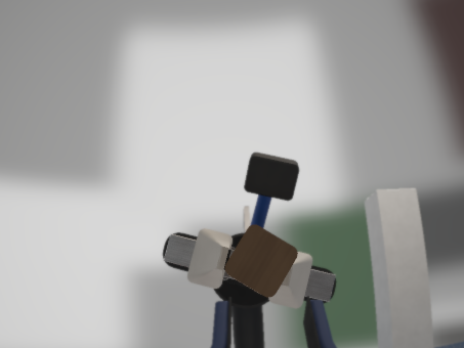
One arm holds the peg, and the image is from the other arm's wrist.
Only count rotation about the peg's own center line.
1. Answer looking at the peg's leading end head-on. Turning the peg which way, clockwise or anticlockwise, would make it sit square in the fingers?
Anticlockwise
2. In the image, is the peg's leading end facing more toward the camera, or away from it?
Toward
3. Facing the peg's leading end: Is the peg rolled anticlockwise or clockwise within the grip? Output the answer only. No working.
Clockwise
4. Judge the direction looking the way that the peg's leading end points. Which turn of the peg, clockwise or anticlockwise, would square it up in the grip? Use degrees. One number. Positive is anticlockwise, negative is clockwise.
-17
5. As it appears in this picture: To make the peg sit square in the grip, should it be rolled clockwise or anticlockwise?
Anticlockwise
